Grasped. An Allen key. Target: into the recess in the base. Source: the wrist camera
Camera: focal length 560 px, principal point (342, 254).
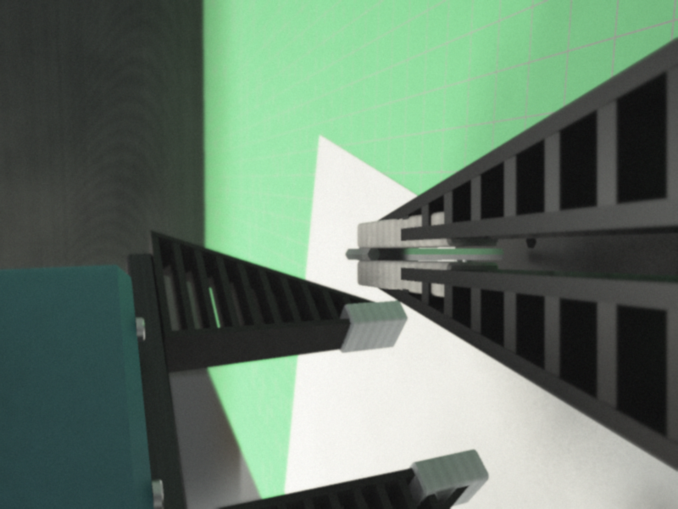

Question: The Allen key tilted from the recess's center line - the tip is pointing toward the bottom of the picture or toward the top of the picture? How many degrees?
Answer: Down, 1 degree

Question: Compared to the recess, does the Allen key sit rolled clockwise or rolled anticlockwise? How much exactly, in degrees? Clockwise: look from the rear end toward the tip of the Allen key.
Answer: Anticlockwise, 7 degrees

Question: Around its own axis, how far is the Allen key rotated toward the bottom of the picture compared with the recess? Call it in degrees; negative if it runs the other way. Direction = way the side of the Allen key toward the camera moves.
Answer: -7

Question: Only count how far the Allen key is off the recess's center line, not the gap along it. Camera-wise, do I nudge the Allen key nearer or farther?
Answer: nearer

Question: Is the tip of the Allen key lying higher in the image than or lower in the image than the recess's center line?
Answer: Lower

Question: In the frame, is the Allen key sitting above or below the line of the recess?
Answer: Below

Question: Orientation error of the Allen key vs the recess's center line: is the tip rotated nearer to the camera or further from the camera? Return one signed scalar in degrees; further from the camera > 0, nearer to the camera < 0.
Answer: 0

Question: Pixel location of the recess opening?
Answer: (531, 241)

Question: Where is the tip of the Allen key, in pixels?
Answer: (500, 254)

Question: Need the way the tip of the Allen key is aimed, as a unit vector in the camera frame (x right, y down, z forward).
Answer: [0.94, 0.00, 0.35]

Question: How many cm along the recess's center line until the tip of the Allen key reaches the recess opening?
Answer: 0.54 cm

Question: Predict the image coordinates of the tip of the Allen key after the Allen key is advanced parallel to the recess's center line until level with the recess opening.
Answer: (519, 253)

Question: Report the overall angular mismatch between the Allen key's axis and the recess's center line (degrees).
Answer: 1 degree
